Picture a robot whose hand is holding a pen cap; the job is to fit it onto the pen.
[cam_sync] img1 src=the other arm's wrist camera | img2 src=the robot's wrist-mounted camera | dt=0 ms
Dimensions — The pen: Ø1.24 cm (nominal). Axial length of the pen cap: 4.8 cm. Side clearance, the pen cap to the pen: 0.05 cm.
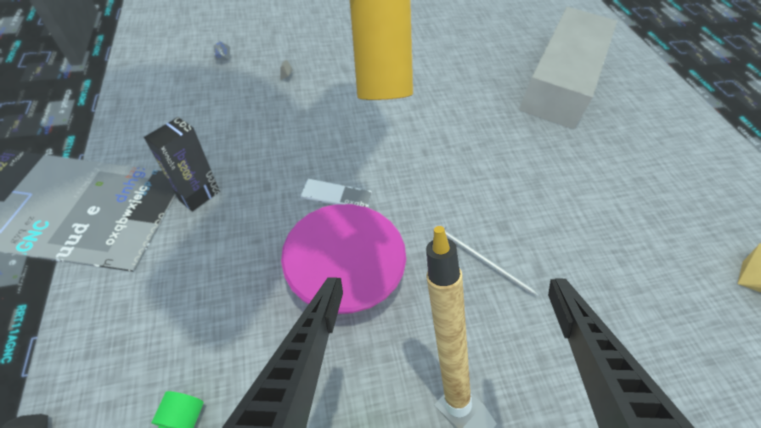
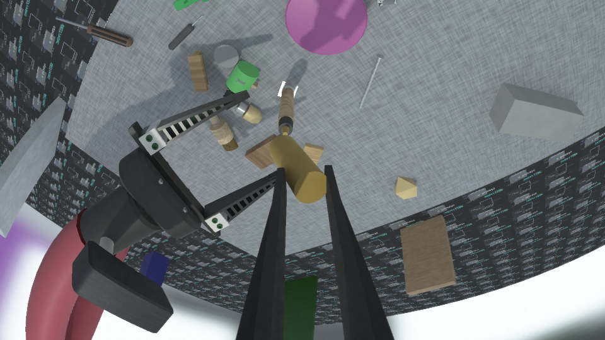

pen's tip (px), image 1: (439, 229)
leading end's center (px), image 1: (385, 96)
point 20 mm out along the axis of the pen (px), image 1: (434, 183)
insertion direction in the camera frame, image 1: [0.17, 0.76, 0.62]
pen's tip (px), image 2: (285, 134)
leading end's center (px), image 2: (282, 147)
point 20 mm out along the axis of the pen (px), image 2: (284, 145)
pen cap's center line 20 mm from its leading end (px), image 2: (292, 162)
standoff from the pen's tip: 49.6 mm
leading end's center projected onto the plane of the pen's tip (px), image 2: (284, 118)
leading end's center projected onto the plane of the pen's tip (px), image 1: (407, 222)

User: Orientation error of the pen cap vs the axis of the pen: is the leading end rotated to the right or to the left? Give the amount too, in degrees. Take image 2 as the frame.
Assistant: 17.2° left

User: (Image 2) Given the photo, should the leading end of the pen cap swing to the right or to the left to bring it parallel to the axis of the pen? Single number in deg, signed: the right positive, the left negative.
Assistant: 17.2

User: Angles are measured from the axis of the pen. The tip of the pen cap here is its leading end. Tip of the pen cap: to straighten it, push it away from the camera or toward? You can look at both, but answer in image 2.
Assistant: Toward

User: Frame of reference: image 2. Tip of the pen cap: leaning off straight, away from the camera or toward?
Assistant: Away

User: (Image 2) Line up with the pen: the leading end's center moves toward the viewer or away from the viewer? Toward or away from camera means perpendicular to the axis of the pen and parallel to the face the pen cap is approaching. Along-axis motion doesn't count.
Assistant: away

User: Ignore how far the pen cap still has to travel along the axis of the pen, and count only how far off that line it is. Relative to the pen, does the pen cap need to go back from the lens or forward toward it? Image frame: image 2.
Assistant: Back from the lens, 12.5 mm.

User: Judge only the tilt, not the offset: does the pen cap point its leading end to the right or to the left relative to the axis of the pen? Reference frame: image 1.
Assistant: left

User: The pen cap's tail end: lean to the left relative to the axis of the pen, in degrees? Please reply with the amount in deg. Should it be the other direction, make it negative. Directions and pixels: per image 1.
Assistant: -6.2
